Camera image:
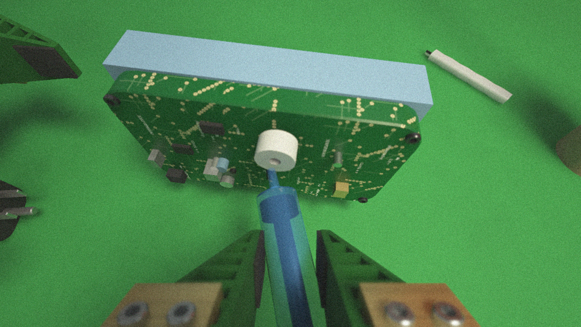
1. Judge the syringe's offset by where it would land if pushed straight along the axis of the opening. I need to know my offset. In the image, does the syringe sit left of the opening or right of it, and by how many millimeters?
Left of it, 0.9 mm
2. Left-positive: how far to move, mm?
-0.9 mm
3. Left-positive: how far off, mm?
0.9 mm
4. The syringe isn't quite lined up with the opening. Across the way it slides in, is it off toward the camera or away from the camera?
away
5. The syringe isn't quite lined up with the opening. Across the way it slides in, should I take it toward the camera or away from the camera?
toward
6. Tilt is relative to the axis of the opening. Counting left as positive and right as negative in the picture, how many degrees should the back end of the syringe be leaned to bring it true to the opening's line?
19°
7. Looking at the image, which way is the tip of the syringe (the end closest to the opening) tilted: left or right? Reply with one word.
left
